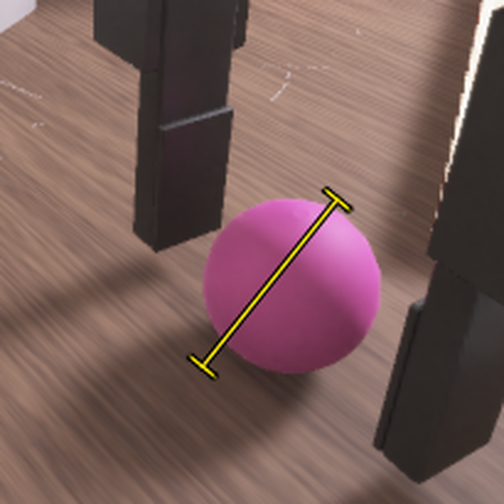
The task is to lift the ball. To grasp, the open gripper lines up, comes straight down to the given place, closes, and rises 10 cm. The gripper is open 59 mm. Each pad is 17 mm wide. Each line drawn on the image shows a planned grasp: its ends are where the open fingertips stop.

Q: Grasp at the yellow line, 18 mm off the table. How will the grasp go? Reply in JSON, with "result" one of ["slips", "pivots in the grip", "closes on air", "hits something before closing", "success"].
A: {"result": "success"}
